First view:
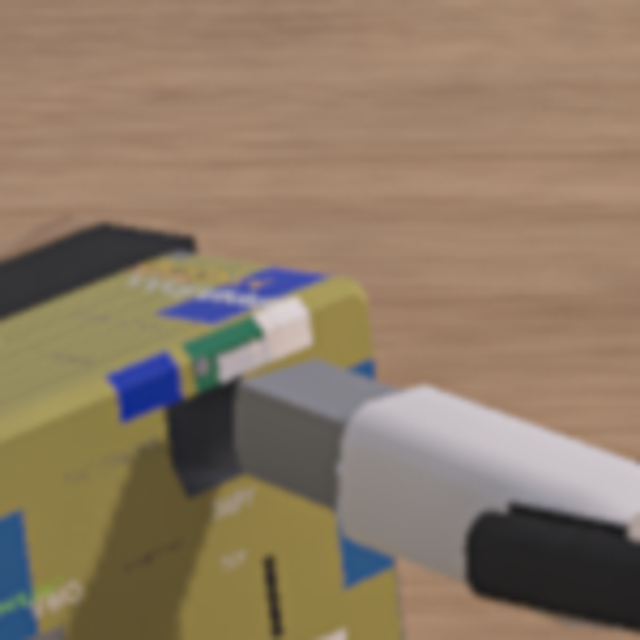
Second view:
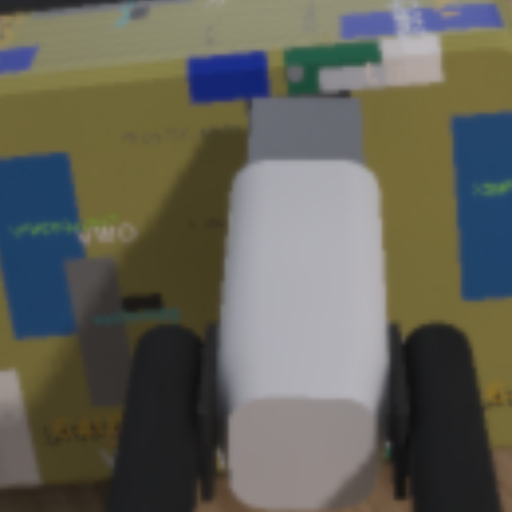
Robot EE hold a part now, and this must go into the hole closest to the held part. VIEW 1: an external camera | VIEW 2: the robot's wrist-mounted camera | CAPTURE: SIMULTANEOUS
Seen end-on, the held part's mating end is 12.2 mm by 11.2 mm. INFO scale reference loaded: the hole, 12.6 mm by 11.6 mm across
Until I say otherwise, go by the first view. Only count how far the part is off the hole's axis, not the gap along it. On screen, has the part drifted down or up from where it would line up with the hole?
Up

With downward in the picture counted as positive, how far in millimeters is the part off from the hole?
-3.7 mm

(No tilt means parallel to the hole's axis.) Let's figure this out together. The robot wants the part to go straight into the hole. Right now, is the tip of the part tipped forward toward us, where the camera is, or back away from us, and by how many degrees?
Forward toward us, 2 degrees.

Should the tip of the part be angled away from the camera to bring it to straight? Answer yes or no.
yes

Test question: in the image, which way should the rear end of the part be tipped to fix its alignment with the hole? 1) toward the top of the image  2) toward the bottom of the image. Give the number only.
1

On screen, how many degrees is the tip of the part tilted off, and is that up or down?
8°, up

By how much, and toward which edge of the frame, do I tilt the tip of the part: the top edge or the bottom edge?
8° toward the bottom edge

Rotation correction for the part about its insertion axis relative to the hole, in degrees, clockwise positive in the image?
-5

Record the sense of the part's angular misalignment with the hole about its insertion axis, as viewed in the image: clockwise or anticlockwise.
clockwise

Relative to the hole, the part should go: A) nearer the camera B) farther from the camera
B

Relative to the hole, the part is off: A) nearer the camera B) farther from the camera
A
